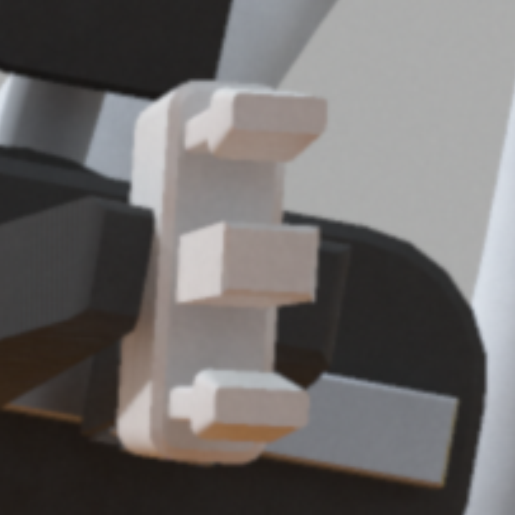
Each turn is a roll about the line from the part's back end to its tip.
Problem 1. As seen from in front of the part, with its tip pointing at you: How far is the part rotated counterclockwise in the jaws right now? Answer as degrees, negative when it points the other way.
7
